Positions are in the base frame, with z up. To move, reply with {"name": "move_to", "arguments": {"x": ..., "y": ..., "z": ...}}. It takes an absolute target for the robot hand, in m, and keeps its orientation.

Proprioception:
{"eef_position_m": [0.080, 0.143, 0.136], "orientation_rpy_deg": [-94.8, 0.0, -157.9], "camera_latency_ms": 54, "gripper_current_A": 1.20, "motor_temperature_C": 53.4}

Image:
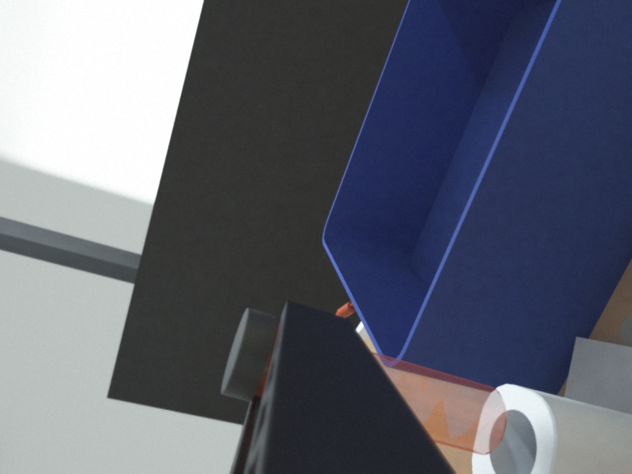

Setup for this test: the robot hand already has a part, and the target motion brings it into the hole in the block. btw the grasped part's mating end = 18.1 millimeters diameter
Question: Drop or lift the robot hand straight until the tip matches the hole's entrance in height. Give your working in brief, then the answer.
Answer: Now at [0.080, 0.143, 0.136]
Move by [0.000, 0.000, -0.011]
x: 0.080 + 0.000 = 0.080
y: 0.143 + 0.000 = 0.143
z: 0.136 - 0.011 = 0.125
Answer: {"name": "move_to", "arguments": {"x": 0.080, "y": 0.143, "z": 0.125}}
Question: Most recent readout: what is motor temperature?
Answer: 53.4 C
